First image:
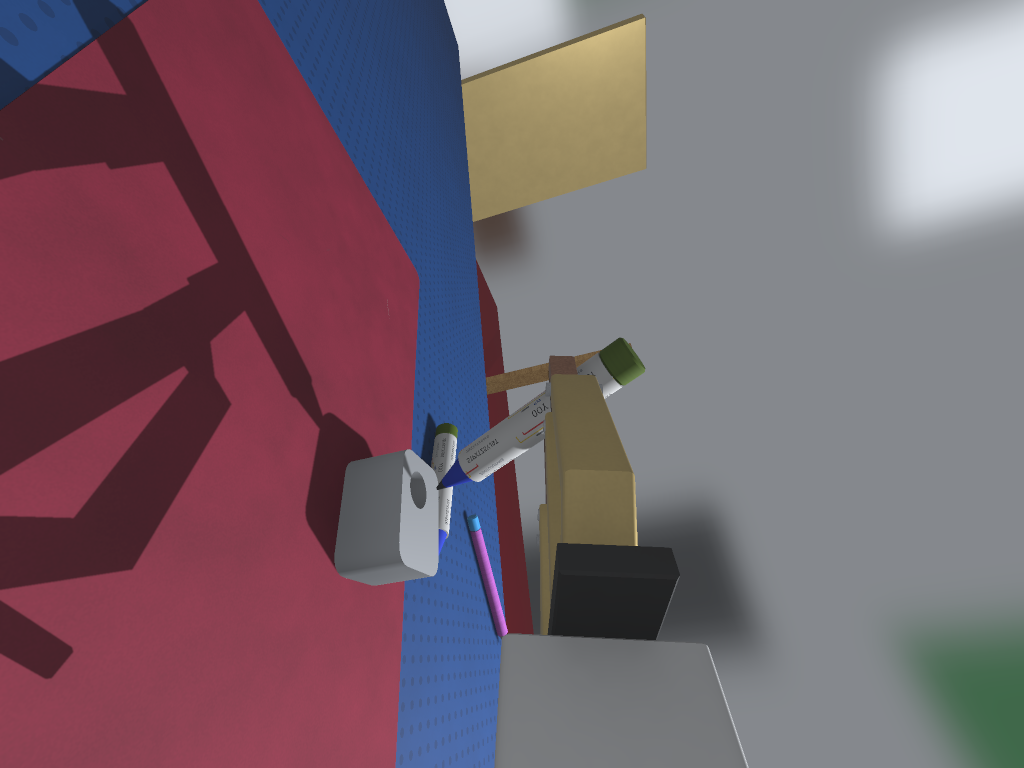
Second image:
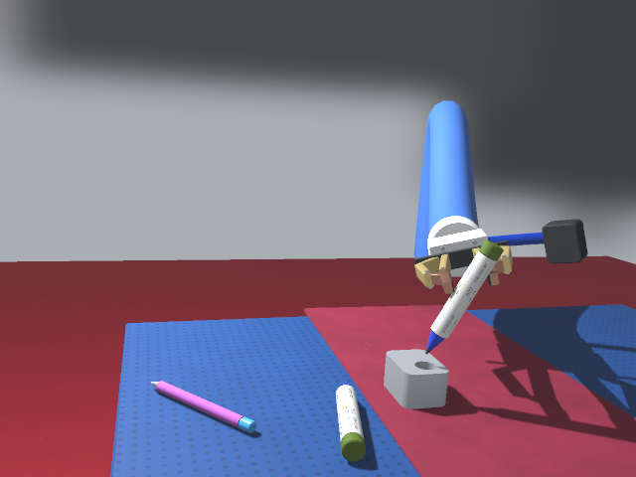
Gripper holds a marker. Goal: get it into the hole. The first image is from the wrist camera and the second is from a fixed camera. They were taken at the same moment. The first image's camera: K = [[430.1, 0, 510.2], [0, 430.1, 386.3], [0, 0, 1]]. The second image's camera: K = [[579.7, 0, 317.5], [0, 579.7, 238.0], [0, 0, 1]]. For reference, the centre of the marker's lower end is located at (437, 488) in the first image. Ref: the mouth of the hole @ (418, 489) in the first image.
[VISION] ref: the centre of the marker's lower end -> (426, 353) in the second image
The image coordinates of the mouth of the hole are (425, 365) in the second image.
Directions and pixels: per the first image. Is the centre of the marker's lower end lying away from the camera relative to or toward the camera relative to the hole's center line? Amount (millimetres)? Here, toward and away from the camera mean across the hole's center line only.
1 mm toward
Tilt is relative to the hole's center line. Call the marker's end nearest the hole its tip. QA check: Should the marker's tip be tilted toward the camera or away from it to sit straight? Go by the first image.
The tip should be tilted 16° toward the camera.
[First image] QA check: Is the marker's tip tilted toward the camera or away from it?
The tip is tilted 16° away from the camera.
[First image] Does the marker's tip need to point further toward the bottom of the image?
No
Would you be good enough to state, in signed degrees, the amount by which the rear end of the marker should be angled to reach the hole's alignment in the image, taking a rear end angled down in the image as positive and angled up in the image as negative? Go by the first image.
+19°
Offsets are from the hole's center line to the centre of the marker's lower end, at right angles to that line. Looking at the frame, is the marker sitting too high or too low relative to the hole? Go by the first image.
Too low
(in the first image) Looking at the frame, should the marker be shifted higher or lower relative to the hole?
Higher
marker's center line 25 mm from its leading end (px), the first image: (472, 464)
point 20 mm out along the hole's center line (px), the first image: (454, 482)
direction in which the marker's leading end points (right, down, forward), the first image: [-0.75, 0.56, 0.35]
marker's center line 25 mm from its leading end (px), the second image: (440, 331)
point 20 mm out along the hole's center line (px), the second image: (427, 345)
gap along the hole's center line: 11 mm
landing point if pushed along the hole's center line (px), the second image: (425, 364)
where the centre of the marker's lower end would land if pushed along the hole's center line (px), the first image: (417, 492)
